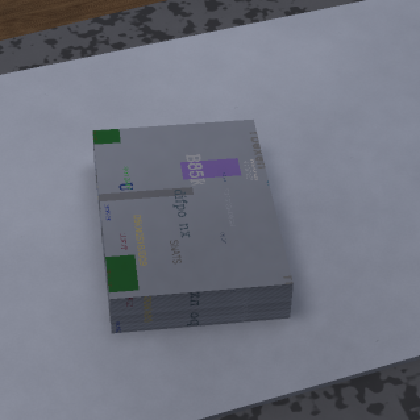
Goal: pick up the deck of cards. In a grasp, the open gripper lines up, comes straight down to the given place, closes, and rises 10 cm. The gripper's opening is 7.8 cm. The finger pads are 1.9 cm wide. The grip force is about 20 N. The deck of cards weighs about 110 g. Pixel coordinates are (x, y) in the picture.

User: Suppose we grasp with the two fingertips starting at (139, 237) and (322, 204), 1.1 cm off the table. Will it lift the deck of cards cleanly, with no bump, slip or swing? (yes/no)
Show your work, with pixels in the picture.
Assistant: Way in: a finger hits the deck of cards at (131, 243).
Answer: no
